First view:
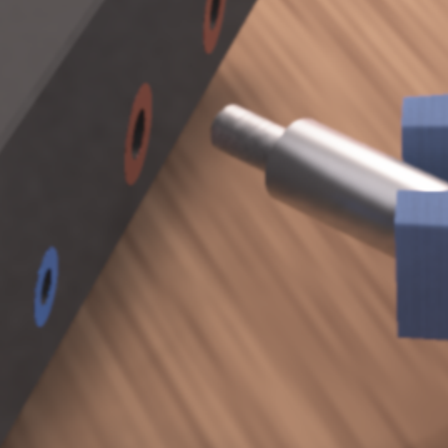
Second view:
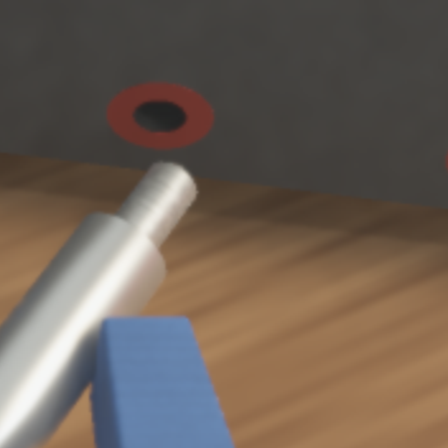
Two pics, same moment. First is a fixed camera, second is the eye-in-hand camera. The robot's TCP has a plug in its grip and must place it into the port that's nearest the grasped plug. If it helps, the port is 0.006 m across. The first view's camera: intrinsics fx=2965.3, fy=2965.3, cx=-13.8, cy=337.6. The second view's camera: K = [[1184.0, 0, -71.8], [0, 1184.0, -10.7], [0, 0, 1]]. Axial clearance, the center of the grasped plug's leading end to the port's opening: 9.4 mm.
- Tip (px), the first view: [221, 125]
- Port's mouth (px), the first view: [138, 134]
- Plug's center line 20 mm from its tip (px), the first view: [355, 189]
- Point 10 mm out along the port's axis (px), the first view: [222, 147]
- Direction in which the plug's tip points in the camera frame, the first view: [-0.69, -0.40, 0.60]
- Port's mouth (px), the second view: [159, 116]
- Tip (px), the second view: [177, 176]
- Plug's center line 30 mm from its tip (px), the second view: [16, 392]
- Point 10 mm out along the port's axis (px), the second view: [157, 189]
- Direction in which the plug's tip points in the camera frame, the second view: [0.61, -0.59, 0.53]
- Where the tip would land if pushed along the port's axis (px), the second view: [178, 108]
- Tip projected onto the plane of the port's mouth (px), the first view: [142, 112]
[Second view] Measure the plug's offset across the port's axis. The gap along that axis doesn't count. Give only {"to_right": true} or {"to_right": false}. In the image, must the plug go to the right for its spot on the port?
{"to_right": false}
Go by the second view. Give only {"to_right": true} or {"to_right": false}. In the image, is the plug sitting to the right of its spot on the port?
{"to_right": true}
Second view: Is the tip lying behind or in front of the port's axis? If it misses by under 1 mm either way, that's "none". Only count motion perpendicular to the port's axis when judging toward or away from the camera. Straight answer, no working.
In front
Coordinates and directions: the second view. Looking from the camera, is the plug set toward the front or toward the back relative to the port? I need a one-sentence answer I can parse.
It is set toward the front.
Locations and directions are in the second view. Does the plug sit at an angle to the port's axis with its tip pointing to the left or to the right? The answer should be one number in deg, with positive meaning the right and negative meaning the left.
28.7
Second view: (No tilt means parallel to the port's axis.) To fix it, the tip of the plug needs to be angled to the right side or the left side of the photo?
It needs to be angled to the left side.
